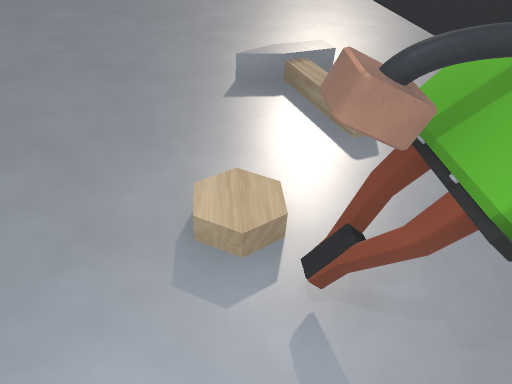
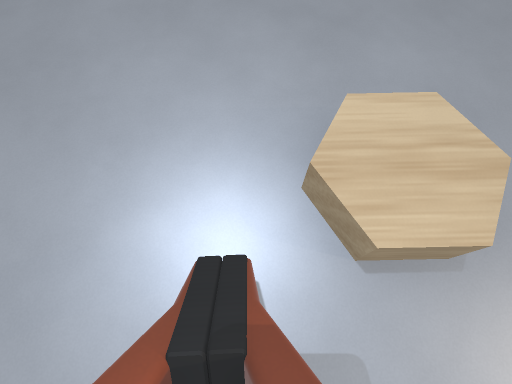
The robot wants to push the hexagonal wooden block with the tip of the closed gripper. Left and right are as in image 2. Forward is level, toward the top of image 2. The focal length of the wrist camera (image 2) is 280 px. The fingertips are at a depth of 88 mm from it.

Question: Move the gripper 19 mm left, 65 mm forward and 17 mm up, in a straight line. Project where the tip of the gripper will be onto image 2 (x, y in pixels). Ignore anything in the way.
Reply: (173, 80)

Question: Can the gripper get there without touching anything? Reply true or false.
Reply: true
